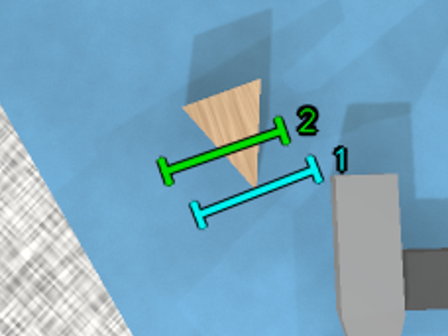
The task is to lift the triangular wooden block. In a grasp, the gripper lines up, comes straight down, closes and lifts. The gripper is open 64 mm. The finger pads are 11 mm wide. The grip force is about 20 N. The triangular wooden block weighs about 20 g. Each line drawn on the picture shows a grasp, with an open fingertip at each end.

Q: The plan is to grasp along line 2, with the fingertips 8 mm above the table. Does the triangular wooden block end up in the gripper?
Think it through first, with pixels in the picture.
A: Open fingertips: [165, 171] and [282, 130]
Way in: clear.
The fingers overlap it by 22 mm from their tips.
Width at the pads: 22 mm
Once gripped, the pads press on it about 20° from head-on.
Weight: about 20 g
Center of mass: [233, 126], 10 mm horizontally from the middle of where it's gripped
The pads can hold that.
Answer: Yes
